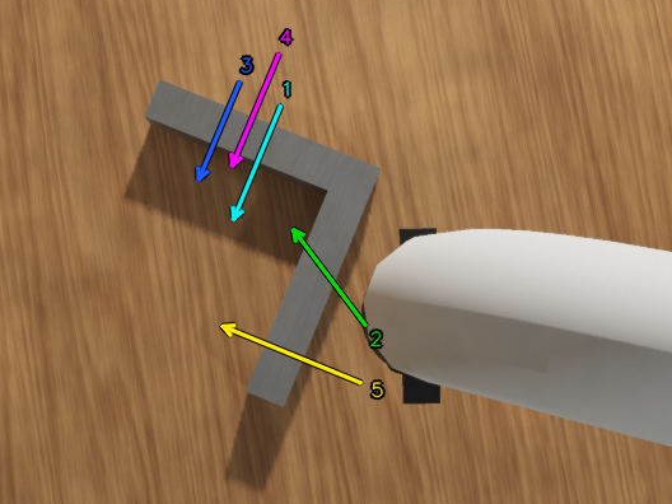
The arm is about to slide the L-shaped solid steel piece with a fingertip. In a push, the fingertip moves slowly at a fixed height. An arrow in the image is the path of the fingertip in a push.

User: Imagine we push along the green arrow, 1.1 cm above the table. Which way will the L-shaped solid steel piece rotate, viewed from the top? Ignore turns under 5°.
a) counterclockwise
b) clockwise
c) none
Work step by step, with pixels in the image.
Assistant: The push goes from (365, 325) to (293, 229).
In the image, it goes mostly up.
The center of mass is at (283, 218).
The push's line passes through the center of mass.
Pushing up, through the center of mass, slides it with almost no turn.
Answer: c
